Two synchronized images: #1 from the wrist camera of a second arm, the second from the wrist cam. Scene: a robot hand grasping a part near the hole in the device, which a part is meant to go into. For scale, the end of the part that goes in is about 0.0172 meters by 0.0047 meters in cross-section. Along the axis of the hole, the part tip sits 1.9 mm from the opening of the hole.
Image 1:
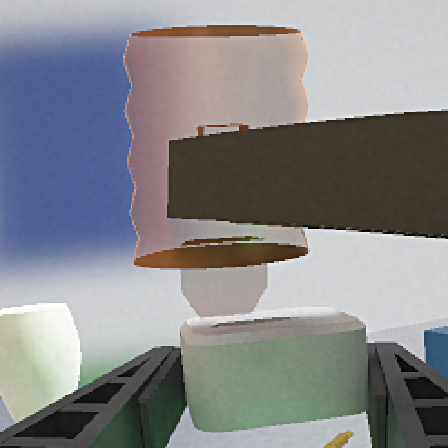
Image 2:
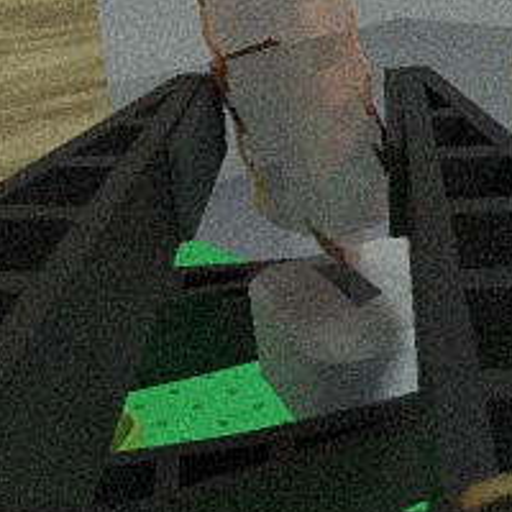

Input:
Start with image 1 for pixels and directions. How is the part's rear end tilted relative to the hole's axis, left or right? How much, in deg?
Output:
Right, 2°
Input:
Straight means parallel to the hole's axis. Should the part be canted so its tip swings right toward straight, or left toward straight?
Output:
Right
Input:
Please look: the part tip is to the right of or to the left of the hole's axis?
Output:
Left
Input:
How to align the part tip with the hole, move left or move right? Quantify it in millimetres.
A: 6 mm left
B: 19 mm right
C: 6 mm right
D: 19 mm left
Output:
C
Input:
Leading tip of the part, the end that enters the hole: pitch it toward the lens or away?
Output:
Toward the lens
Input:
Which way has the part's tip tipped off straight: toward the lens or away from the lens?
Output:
Away from the lens, by 11°.
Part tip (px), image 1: (224,313)
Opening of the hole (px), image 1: (252,321)
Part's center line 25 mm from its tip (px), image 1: (219,190)
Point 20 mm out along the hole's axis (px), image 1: (245,222)
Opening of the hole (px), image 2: (349,281)
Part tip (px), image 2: (342,256)
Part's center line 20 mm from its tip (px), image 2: (311,148)
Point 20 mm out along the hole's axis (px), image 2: (338,163)
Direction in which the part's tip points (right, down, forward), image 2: [0.24, 0.94, 0.26]
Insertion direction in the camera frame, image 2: [0.08, 0.98, 0.18]
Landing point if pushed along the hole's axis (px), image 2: (343,267)
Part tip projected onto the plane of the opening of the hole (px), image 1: (225,323)
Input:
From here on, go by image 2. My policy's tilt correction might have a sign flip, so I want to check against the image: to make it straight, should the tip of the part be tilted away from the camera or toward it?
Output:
The tip should be tilted toward the camera.
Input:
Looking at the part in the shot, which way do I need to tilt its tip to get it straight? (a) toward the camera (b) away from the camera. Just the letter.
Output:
a
